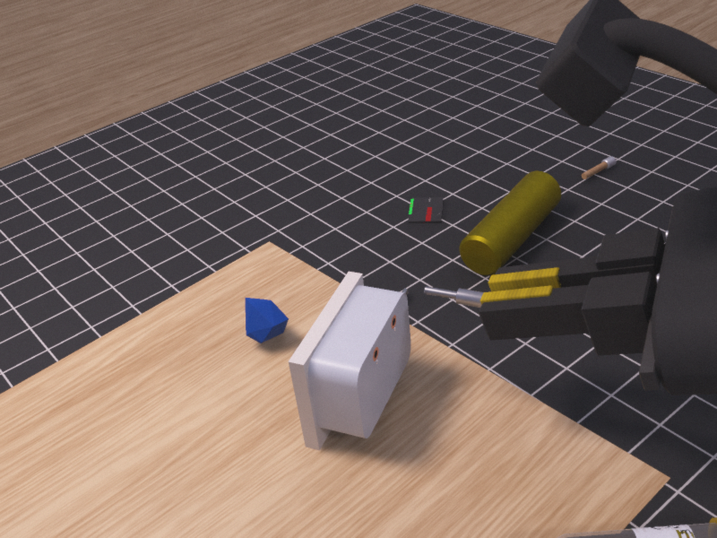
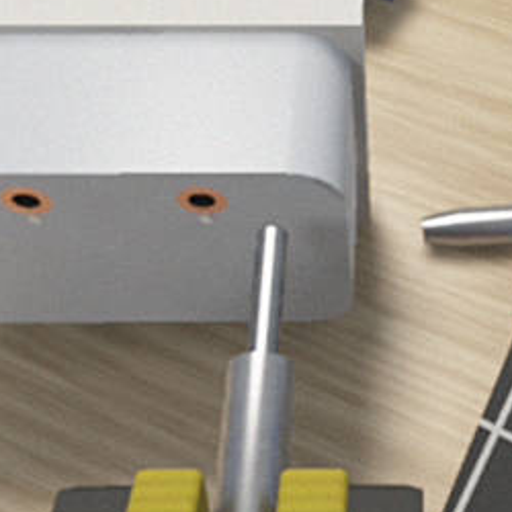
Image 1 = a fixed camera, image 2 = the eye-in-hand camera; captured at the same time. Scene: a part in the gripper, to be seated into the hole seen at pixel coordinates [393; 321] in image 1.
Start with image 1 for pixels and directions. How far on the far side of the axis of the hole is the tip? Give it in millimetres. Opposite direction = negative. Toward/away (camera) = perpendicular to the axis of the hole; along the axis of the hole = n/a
0.4
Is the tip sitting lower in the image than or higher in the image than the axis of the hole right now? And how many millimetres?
19.2 mm higher
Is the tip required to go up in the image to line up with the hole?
No
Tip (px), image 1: [424, 289]
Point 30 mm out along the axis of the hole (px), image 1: [448, 332]
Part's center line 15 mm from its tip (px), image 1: [452, 294]
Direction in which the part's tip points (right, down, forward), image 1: [-0.92, -0.16, 0.36]
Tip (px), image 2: [273, 230]
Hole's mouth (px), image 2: [201, 200]
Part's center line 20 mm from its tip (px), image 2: [260, 382]
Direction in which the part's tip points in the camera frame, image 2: [-0.01, -0.79, 0.61]
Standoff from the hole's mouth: 13.4 mm
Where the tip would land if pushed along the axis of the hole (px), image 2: [280, 145]
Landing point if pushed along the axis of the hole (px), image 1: [400, 285]
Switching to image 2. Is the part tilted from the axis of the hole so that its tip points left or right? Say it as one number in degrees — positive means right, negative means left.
0
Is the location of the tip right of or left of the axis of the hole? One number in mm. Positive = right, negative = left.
10.1
